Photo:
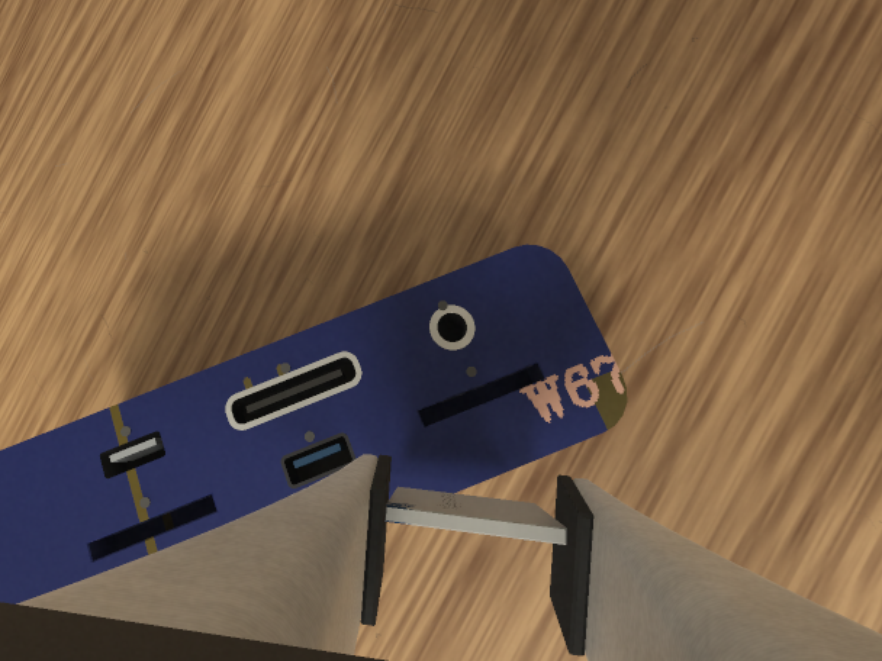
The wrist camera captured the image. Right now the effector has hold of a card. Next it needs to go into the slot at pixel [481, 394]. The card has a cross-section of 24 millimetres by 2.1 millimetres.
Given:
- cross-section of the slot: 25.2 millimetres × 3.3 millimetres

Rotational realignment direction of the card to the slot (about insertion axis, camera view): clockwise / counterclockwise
counterclockwise
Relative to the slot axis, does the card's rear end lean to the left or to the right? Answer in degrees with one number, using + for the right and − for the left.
-3
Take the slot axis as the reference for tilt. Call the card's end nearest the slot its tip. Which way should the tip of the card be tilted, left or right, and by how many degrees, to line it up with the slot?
Left, 3 degrees
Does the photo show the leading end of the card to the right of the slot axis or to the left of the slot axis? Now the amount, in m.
0.005 m left
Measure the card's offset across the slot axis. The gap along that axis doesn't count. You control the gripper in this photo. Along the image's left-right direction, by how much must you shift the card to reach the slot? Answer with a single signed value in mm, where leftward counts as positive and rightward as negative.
-5 mm
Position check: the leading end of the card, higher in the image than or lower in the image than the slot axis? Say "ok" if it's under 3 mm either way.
Lower
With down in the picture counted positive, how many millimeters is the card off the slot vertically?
19 mm
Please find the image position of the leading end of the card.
(464, 500)
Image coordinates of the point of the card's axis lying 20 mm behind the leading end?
(469, 514)
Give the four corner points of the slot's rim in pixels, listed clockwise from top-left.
(418, 410), (537, 362), (545, 378), (424, 427)
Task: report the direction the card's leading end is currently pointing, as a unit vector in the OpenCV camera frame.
[0.13, 0.27, 0.95]
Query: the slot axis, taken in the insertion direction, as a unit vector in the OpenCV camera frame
[0.08, 0.29, 0.95]
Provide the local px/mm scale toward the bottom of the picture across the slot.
5.3
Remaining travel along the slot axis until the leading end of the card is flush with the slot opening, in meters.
Hard to tell from nearly end-on: roughly 0.003 to 0.018 m. A side view would settle it.
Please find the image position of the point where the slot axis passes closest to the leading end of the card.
(485, 392)
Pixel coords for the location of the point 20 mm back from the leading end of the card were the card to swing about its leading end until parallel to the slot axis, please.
(476, 511)
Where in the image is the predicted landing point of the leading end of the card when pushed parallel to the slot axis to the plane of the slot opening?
(461, 497)
